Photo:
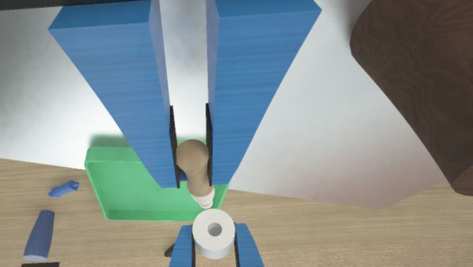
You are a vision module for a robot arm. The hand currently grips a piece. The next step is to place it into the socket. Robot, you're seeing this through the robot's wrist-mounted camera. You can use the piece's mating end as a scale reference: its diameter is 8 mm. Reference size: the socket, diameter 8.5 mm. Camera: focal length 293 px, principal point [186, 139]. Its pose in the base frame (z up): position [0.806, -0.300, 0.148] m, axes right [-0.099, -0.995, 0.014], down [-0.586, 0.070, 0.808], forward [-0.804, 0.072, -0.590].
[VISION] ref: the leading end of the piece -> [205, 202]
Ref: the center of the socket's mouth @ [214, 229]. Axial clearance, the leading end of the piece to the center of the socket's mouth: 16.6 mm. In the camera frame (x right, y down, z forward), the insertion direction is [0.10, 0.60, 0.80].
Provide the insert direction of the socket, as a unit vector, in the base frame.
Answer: [-1.00, 0.00, 0.02]
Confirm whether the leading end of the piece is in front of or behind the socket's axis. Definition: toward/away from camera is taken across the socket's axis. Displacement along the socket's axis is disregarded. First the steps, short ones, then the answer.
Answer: Tip at [205, 202], socket at [214, 229]
Gap along the axis ≈ 16.6 mm
Pushed straight in, it lands at [207, 213]
Its miss has a component of 16.4 px away from the viewer
Scale that way ≈ 1.59 px/mm
Offset = 16.4 / 1.59 = 10.3 mm
Final answer: Behind
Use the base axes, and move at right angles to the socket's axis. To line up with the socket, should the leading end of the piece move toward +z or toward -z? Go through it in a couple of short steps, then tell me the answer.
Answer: Move to the right ≈ 3.8 mm, along [0.00, -1.00, -0.02]
Move away from the viewer ≈ -10.3 mm, along [-0.02, 0.02, -1.00]
z: 3.8 × -0.02 + -10.3 × -1.0 = 10.2 mm
Final answer: +z
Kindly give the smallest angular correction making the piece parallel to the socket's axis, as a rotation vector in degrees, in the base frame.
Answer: [0, 8, -3]
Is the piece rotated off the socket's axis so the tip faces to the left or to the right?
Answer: Right
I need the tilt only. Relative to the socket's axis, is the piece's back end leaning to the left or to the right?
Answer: Left
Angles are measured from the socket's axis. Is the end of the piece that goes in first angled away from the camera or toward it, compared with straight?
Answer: away
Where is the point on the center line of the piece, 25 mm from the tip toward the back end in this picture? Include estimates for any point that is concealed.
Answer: [201, 187]
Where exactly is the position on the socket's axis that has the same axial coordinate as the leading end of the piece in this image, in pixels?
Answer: [214, 218]
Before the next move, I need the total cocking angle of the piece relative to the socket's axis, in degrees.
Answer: 9
